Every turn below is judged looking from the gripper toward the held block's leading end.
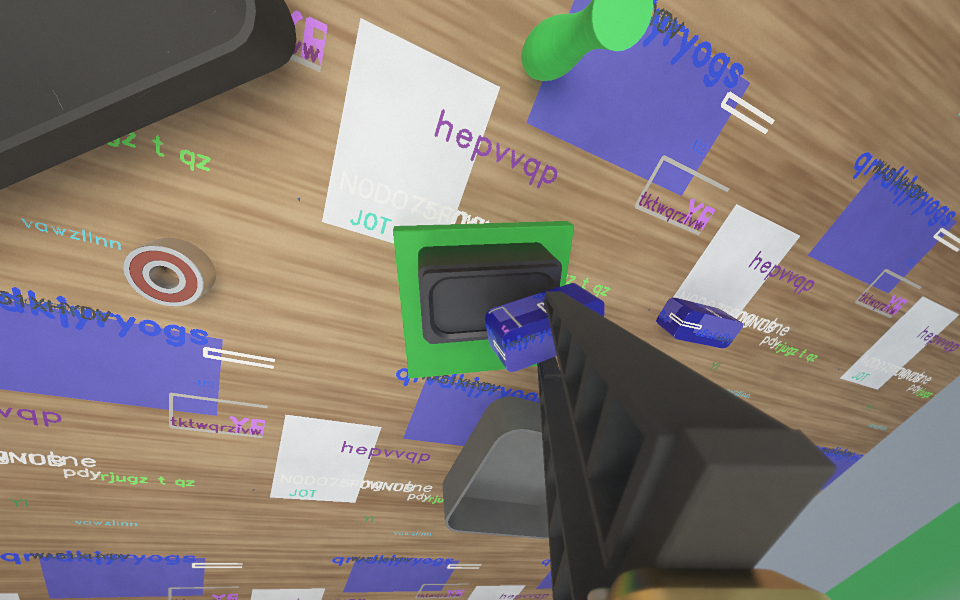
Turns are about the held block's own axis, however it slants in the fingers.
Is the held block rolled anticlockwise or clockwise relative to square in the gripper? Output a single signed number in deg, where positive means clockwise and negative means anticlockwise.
-9

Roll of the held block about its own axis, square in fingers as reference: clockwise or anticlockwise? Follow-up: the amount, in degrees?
9° anticlockwise
